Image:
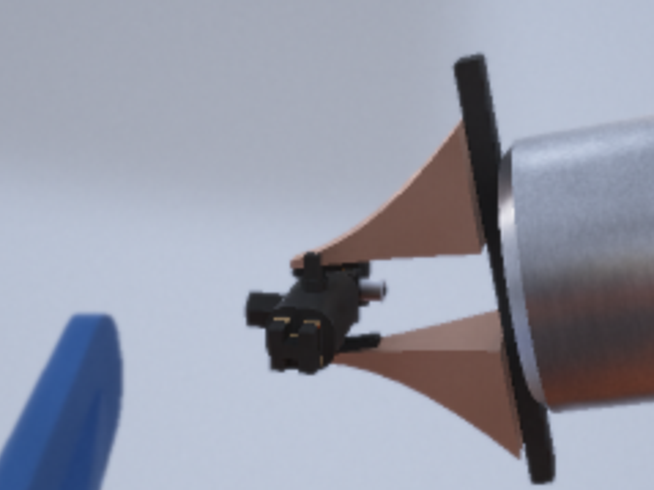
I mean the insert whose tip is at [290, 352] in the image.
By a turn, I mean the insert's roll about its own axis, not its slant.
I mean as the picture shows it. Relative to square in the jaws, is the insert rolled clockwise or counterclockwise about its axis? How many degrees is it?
clockwise, 13°

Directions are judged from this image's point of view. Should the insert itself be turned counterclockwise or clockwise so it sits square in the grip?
counterclockwise

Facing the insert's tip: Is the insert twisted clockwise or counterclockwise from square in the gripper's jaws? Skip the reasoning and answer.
clockwise
